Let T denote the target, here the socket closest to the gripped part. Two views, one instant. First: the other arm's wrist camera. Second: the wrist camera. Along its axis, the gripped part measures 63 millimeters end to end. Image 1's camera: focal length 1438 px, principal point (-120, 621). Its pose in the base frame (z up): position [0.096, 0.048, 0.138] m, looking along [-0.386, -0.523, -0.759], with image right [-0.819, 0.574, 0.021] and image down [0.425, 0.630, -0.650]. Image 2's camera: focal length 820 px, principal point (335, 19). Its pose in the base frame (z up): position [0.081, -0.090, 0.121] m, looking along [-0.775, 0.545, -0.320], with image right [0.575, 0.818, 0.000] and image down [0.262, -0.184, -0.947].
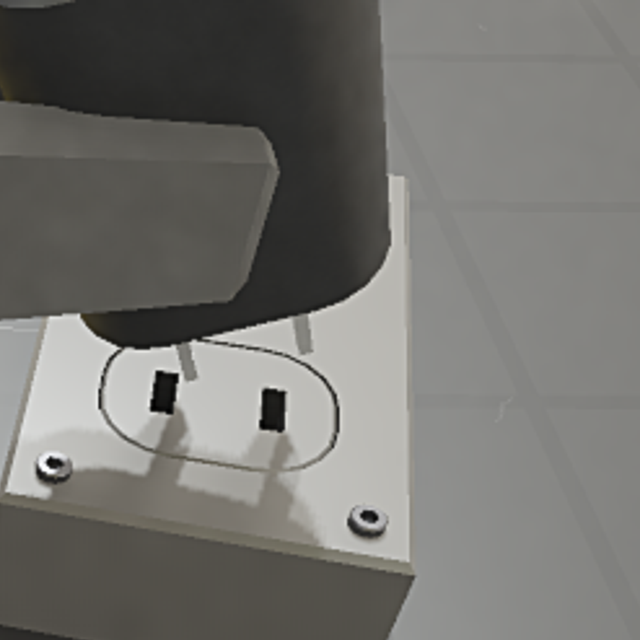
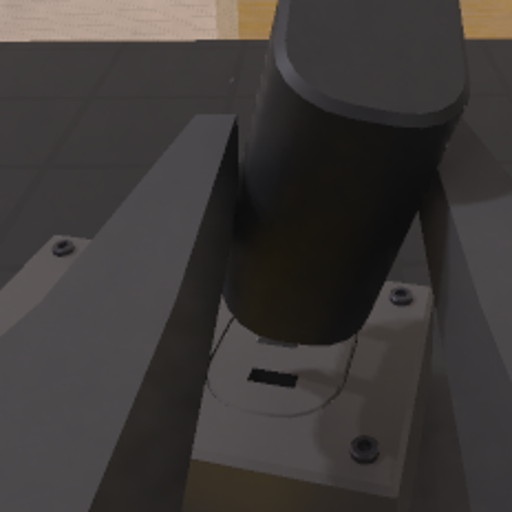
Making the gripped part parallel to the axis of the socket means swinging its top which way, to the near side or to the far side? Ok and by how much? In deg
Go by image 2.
far side, 22 deg
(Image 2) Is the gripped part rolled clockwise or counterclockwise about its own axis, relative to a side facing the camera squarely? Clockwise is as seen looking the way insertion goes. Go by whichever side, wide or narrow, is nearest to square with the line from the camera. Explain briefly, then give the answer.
Across its tip, its midline runs from (261, 303) to (299, 308)
Square to the camera, that would run from (262, 299) to (298, 312)
So it's rolled about 11° counterclockwise
Answer: counterclockwise
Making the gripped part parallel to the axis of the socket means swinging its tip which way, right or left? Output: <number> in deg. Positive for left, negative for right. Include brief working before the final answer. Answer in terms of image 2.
Tip at (280, 306)
50 mm back along its center line: (350, 91)
If it were straight, that would be at (272, 14)
The difference has a component of 70.6 px right
At about 7.49 px/mm, that's 70.6 / 7.49 = 9.4 mm
Its top leans asin(9.4 / 50) = 11° that way, so its tip points left
Answer: -11
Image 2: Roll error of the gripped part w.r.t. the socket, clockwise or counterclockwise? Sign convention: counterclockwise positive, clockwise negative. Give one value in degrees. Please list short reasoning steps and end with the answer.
Across its tip, its midline runs from (261, 303) to (299, 308)
Matched to the socket, that would run from (262, 299) to (298, 312)
So it's rolled about 13° counterclockwise
Answer: 13
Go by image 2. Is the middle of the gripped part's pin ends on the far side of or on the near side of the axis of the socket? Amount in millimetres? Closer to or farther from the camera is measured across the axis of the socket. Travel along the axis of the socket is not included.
far side, 1.6 mm
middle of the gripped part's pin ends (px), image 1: (244, 347)
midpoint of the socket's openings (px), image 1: (218, 400)
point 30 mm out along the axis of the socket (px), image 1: (277, 174)
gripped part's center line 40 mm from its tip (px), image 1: (192, 84)
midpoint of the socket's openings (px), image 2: (284, 350)
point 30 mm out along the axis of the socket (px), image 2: (280, 189)
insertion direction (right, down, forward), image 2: [0.00, 0.95, 0.32]
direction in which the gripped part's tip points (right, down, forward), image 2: [-0.22, 0.75, 0.62]
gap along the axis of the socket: 7.5 mm
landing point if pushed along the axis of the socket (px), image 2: (281, 343)
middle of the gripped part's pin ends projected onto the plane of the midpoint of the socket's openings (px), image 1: (231, 397)
